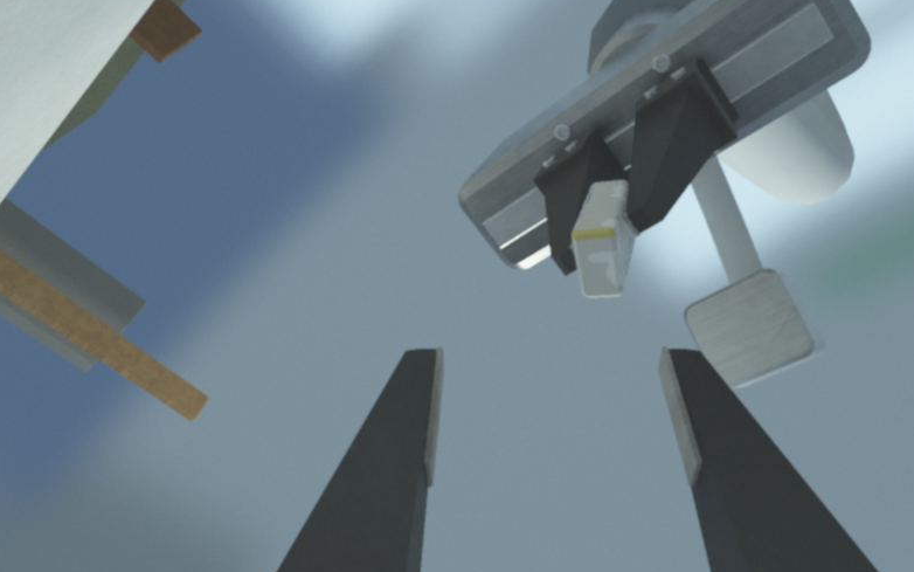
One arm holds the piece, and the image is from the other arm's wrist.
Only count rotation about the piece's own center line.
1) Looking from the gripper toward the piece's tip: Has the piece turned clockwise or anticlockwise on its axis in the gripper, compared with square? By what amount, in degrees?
Anticlockwise, 27 degrees
